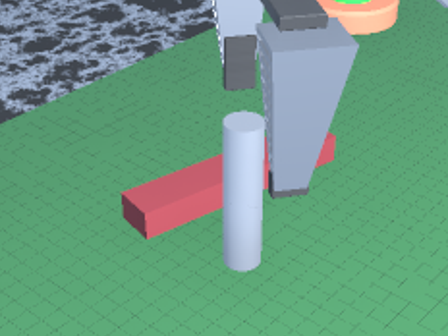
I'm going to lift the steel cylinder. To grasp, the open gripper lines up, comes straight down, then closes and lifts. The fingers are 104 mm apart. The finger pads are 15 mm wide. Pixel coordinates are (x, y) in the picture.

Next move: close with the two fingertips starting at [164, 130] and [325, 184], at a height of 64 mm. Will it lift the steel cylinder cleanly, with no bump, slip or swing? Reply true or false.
true
